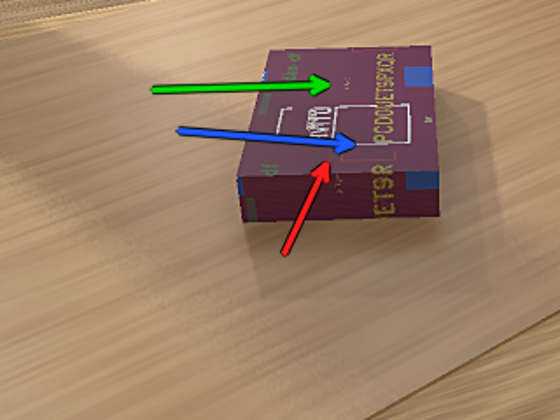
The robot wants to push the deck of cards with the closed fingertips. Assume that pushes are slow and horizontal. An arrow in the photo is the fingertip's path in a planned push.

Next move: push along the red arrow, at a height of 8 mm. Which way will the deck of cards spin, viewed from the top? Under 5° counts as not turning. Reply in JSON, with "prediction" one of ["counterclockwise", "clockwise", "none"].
{"prediction": "none"}
